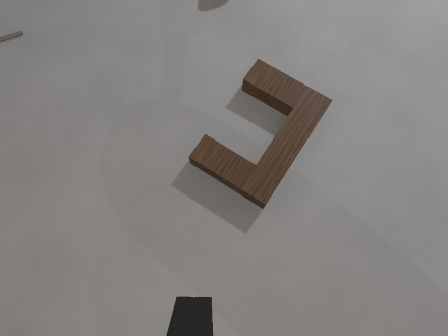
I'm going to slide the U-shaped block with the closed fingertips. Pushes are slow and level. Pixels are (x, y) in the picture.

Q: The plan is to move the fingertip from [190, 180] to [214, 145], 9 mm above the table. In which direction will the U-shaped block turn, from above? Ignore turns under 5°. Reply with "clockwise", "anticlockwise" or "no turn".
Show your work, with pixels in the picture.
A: In the picture, it goes mostly up.
The center of mass is at [267, 136].
The push's line passes left of the center of mass.
Pushing up, left of the center of mass, turns it clockwise.
Answer: clockwise
